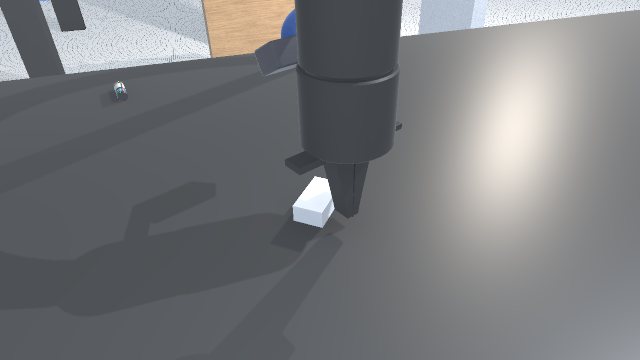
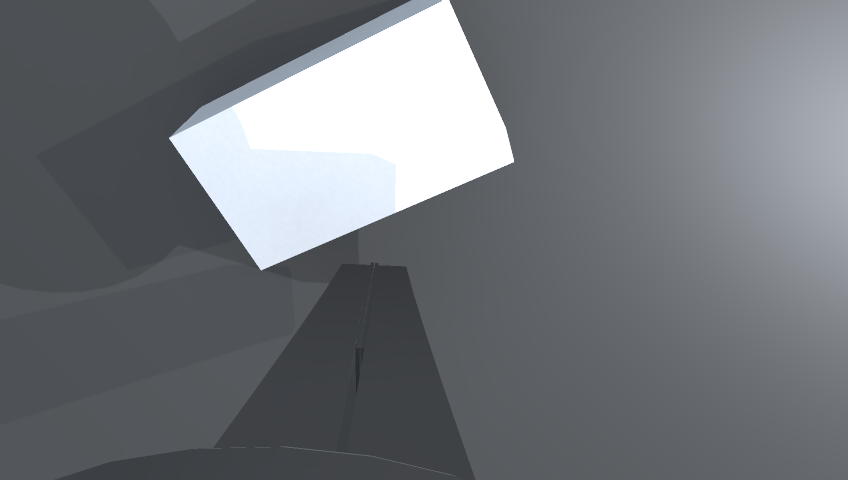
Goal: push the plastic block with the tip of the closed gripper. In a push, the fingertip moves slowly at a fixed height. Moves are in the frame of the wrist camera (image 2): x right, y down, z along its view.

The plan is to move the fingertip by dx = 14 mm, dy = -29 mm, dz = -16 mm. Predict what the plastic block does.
It slides, and turns counterclockwise by about 25° (seen from above).
